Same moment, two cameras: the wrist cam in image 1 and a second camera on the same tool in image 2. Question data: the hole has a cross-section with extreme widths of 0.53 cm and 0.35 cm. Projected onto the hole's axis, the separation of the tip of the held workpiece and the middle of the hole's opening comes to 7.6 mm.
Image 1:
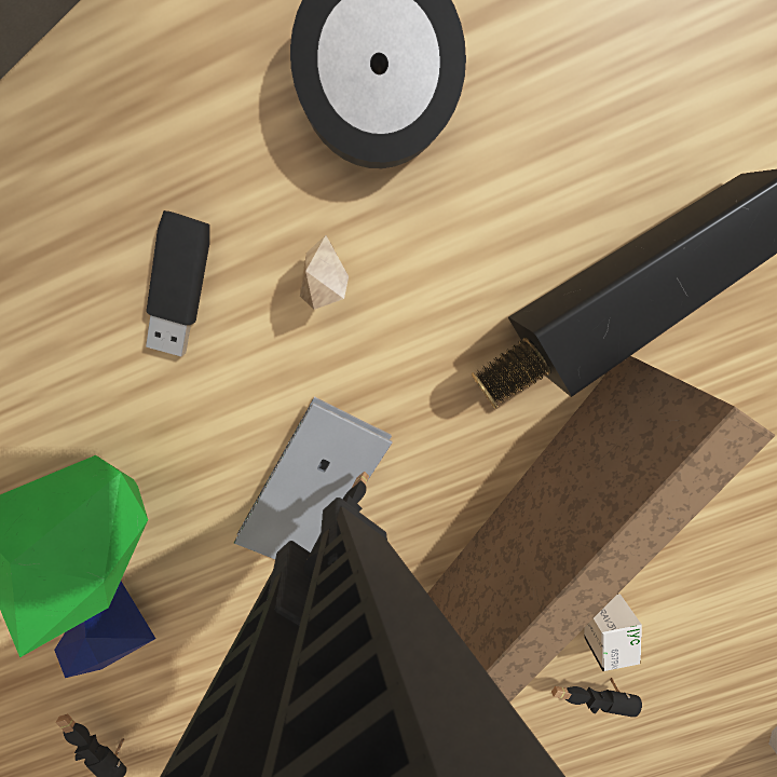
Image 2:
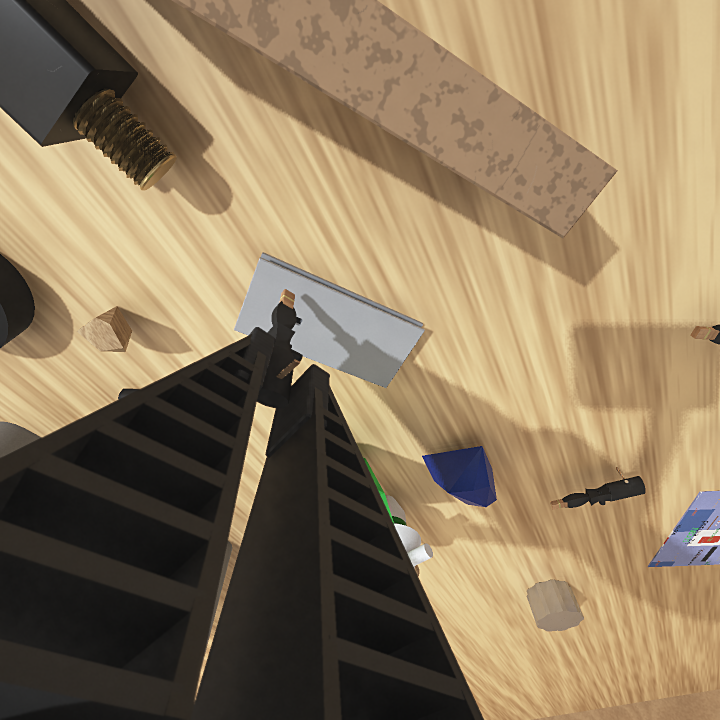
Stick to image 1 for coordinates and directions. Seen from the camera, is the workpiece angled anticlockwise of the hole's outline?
No

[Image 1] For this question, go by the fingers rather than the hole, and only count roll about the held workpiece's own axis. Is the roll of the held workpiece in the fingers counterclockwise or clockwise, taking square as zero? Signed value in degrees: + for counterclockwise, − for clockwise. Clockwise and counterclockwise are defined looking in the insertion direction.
-1

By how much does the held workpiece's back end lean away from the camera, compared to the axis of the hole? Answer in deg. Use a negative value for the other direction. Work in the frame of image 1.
-1

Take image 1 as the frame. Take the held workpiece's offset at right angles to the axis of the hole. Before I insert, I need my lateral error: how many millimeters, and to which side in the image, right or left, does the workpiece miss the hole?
15.3 mm, right

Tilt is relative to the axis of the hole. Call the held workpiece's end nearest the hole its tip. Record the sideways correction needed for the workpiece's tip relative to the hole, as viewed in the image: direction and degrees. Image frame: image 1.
Left, 15°

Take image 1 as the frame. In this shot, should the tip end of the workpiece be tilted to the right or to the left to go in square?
It should be tilted to the left.
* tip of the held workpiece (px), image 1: (362, 476)
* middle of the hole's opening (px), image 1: (323, 465)
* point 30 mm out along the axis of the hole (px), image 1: (316, 514)
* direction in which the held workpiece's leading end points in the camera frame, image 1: [0.19, -0.32, 0.93]
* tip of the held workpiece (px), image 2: (288, 293)
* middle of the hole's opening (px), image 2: (295, 320)
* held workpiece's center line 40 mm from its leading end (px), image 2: (273, 378)
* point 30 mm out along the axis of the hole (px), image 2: (285, 362)
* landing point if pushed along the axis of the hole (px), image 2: (290, 285)
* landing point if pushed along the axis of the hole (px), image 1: (362, 466)

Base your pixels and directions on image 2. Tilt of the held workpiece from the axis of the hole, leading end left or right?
left

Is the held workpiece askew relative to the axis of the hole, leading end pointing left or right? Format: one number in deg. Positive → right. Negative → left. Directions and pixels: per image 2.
-4

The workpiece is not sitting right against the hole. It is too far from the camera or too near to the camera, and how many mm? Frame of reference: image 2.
Too near to the camera, by 14.4 mm.

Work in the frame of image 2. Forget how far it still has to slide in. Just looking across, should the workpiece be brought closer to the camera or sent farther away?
farther away
